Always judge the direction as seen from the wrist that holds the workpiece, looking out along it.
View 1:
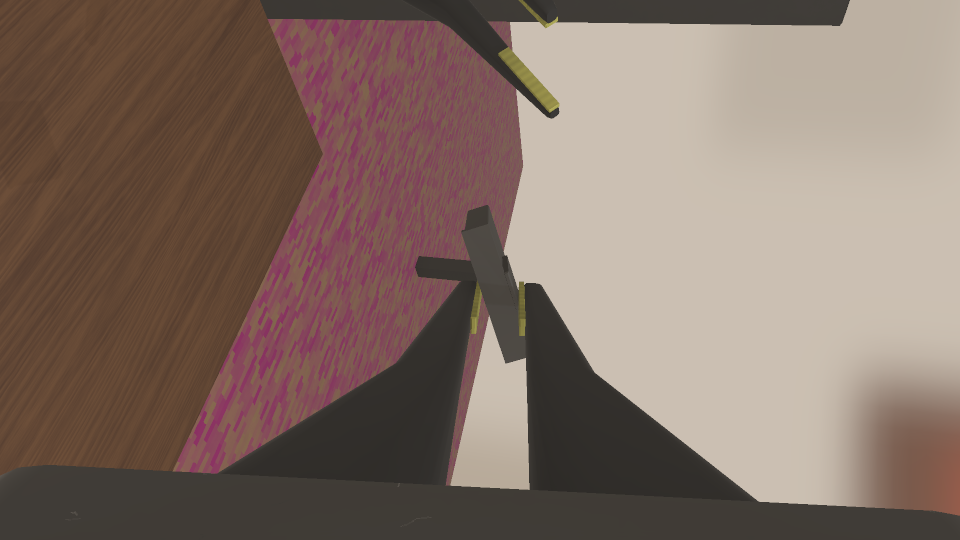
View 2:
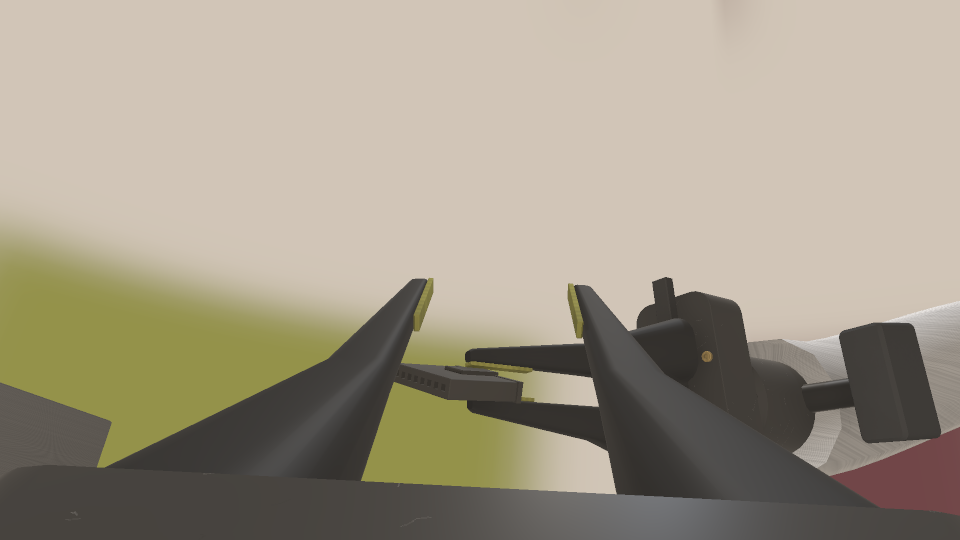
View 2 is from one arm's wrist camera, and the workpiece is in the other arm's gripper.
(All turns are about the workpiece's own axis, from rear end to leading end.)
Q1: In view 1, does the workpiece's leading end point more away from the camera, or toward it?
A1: away

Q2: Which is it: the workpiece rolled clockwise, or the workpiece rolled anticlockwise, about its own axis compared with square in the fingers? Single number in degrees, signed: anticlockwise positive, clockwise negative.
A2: 19
